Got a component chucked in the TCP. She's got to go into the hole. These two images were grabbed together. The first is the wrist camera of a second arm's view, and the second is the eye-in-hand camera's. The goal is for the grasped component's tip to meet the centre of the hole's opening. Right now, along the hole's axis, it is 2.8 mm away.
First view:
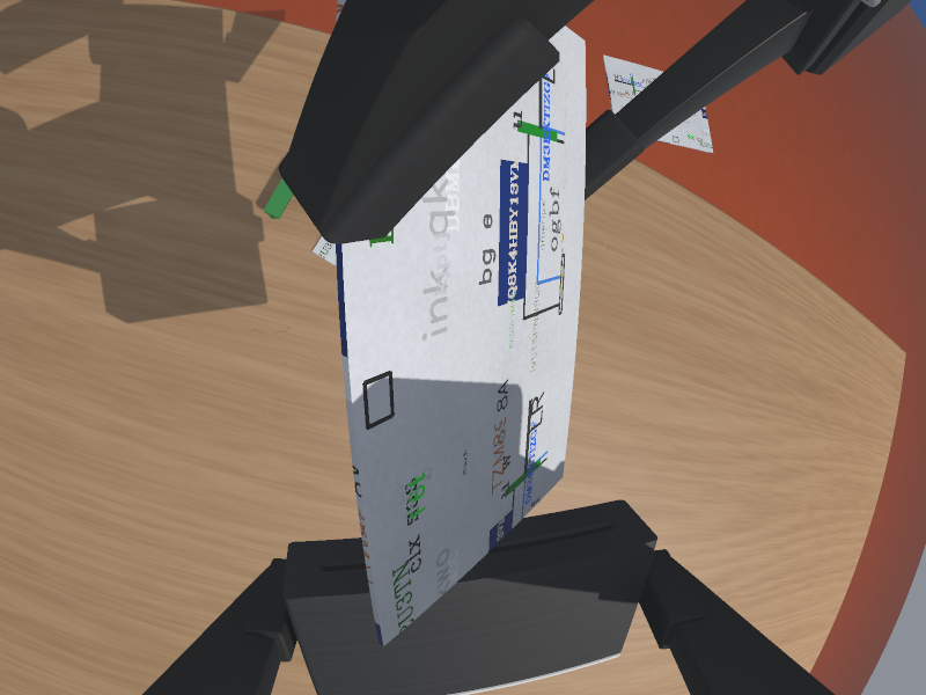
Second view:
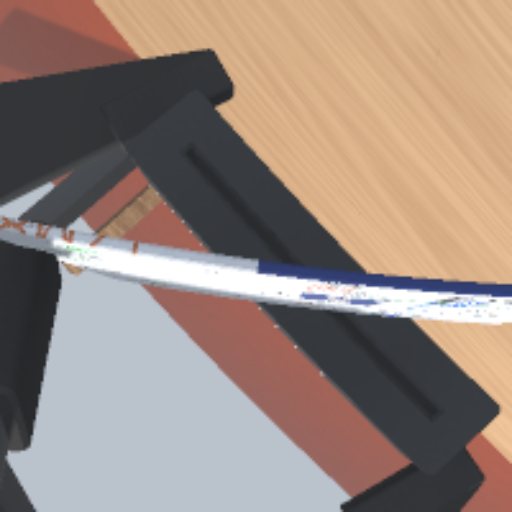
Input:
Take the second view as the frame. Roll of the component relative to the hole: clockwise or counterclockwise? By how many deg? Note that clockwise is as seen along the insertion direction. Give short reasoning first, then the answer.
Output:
Across its tip, its midline runs from (125, 278) to (480, 320)
Matched to the hole, that would run from (186, 175) to (425, 428)
So it's rolled about 41° counterclockwise
So: 41 deg counterclockwise

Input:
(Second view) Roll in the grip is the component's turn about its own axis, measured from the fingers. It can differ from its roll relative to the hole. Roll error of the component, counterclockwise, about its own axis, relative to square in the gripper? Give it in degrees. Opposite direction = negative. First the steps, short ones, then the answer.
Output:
Across its tip, its midline runs from (125, 278) to (480, 320)
Square in the fingers, that would run from (123, 305) to (481, 292)
So it's rolled about 9° clockwise
So: -9

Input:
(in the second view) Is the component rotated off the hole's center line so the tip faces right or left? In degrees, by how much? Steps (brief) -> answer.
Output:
Tip at (303, 304)
50 mm back along its center line: (315, 293)
If it were straight, that would be at (322, 291)
The difference has a component of 7.1 px left
At about 10.27 px/mm, that's 7.1 / 10.27 = 0.7 mm
Its rear end leans asin(0.7 / 50) = 1° that way, so its tip points right
So: 1 deg right

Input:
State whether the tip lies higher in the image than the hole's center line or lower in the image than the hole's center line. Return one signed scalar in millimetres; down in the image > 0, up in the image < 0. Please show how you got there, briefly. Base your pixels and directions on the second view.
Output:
Tip at (303, 304), hole at (309, 283)
Gap along the axis ≈ 2.8 mm
Pushed straight in, it lands at (302, 304)
Its miss has a component of 20.6 px down in the image
Scale that way ≈ 6.61 px/mm
Offset = 20.6 / 6.61 = 3.1 mm
So: 3.1
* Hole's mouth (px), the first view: (477, 550)
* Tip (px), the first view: (491, 547)
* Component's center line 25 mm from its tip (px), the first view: (496, 418)
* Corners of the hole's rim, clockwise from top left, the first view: (328, 563), (606, 523), (609, 527), (328, 568)
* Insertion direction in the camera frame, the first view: [-0.01, 0.96, 0.29]
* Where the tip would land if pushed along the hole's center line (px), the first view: (490, 559)
